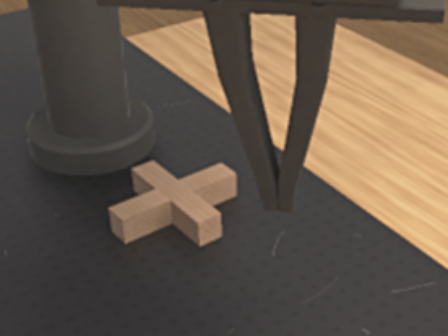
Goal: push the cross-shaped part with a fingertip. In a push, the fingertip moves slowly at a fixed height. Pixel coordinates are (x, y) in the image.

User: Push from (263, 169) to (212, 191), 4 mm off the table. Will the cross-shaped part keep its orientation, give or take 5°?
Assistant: Yes.

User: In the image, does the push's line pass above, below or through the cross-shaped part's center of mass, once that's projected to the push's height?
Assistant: Through it

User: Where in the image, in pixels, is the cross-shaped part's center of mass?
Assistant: (175, 201)
